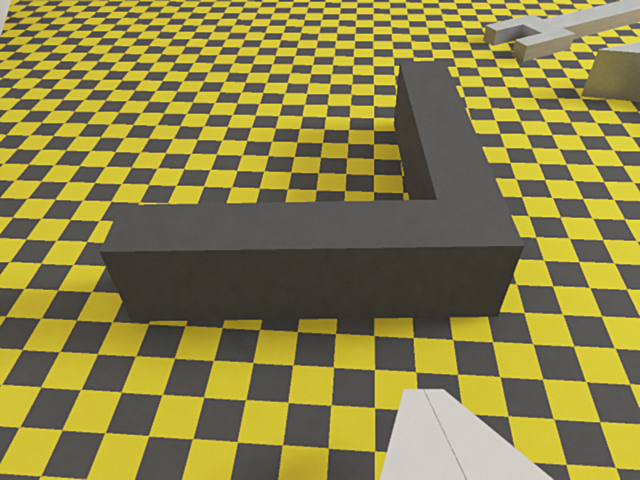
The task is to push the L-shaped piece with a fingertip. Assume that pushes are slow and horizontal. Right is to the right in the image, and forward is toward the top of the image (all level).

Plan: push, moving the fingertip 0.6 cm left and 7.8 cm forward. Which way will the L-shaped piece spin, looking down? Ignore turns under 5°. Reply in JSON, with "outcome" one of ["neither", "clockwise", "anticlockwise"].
{"outcome": "neither"}

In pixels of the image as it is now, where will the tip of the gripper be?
[370, 193]

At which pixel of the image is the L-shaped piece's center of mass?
[376, 205]

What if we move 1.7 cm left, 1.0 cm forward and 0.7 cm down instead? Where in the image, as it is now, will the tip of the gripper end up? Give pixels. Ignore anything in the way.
[347, 380]

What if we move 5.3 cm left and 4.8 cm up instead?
[142, 261]

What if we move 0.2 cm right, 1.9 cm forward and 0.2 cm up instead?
[418, 330]

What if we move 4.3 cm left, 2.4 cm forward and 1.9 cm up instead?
[239, 272]
